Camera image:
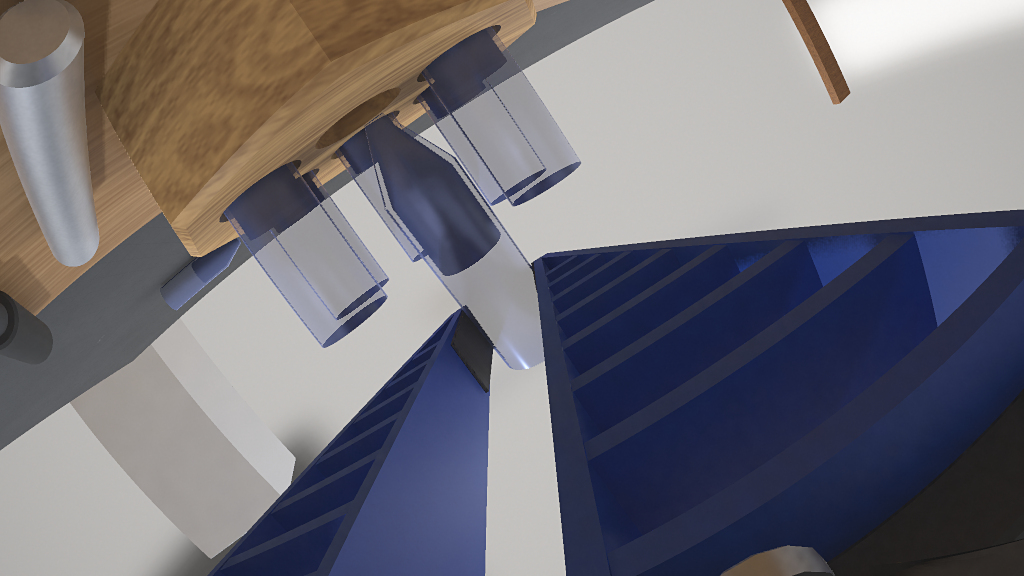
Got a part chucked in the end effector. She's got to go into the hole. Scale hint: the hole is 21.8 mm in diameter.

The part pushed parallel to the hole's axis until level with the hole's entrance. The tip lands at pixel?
(366, 109)
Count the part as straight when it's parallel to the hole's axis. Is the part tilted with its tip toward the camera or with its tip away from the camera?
It's tilted 7° with its tip toward the camera.
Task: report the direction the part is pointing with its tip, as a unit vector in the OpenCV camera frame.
[-0.54, -0.75, -0.39]
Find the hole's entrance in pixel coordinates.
(358, 118)
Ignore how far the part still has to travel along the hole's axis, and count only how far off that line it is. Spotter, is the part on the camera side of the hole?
Yes
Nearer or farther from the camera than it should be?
nearer
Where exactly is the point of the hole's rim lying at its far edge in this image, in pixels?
(363, 125)
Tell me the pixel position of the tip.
(373, 119)
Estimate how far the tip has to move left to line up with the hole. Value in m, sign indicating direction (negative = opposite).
0.0025
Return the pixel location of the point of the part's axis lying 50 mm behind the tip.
(507, 301)
